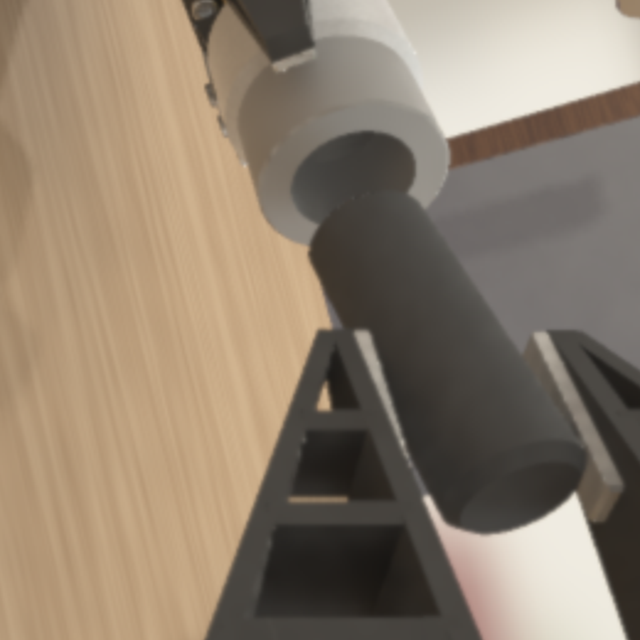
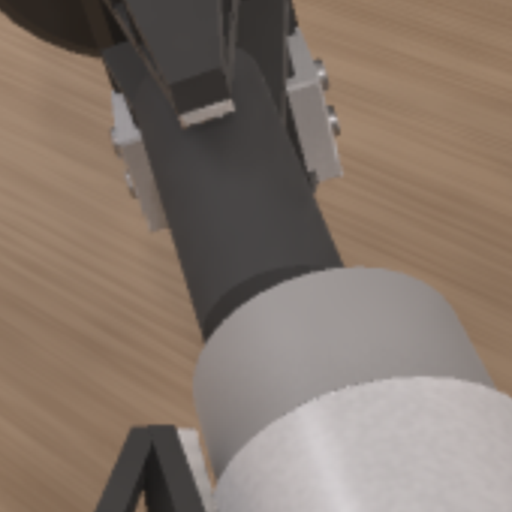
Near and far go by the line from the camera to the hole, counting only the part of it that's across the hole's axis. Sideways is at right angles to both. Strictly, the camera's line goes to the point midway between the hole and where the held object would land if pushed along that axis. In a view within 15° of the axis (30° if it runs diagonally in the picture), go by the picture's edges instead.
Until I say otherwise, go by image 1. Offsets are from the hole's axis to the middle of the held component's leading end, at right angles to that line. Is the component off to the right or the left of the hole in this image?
The left

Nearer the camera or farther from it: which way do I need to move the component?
Nearer the camera.

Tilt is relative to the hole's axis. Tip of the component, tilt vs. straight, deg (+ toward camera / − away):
3°

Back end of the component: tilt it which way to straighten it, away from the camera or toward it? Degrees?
Toward the camera, 3°

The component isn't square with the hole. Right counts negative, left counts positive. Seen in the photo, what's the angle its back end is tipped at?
-7°

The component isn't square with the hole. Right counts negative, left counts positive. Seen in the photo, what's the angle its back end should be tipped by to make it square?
7°
